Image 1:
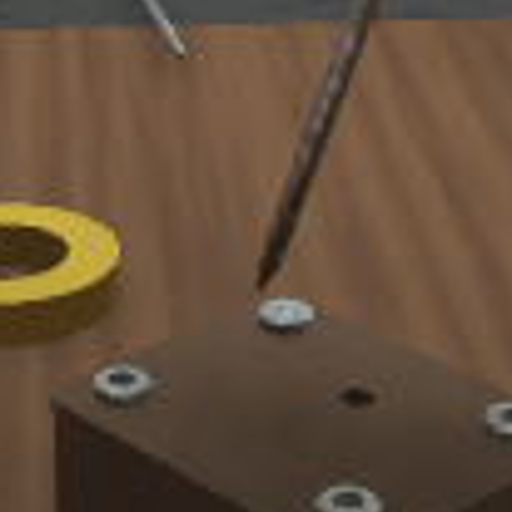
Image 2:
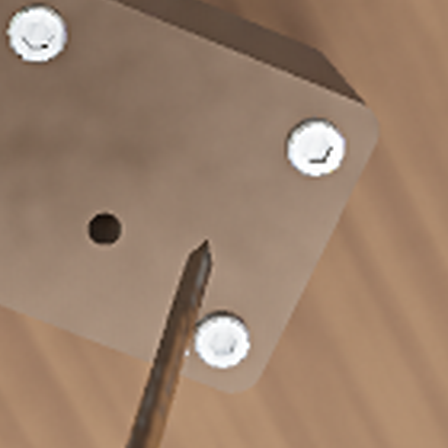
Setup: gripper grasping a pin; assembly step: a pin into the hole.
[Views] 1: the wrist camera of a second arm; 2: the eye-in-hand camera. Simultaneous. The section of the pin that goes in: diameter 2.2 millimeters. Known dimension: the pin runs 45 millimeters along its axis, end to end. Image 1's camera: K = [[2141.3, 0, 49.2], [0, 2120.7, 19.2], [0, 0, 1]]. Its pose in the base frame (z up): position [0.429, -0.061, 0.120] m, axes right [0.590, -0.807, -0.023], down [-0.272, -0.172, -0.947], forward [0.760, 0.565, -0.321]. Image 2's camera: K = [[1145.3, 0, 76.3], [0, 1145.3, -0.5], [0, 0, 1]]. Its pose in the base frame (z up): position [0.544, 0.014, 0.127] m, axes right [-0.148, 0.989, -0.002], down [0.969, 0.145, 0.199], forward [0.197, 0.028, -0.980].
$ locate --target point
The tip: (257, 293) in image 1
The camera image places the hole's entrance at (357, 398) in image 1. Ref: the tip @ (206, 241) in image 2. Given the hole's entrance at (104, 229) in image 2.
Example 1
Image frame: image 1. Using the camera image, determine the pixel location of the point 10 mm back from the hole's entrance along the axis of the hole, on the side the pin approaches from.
(359, 301)
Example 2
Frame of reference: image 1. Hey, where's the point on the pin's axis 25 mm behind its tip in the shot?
(349, 48)
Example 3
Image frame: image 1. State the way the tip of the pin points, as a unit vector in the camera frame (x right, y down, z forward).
[-0.30, 0.91, 0.28]
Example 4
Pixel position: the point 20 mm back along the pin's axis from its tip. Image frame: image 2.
(159, 392)
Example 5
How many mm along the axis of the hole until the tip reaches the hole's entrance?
10.5 mm
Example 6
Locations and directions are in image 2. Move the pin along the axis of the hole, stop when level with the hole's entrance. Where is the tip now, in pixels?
(194, 197)
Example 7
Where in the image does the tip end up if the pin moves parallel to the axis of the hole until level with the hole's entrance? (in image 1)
(256, 394)
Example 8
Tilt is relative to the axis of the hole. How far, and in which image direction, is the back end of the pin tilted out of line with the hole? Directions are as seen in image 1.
18° to the right
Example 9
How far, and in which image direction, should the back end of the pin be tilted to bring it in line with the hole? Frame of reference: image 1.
18° to the left
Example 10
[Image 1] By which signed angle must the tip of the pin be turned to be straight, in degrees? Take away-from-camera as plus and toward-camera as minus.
+4°
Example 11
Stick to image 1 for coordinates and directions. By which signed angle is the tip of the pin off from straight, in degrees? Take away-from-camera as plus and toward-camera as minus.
-4°
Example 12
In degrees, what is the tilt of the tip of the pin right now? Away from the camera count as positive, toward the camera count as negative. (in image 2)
-8°
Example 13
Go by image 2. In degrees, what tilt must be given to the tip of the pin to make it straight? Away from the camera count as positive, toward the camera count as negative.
+8°
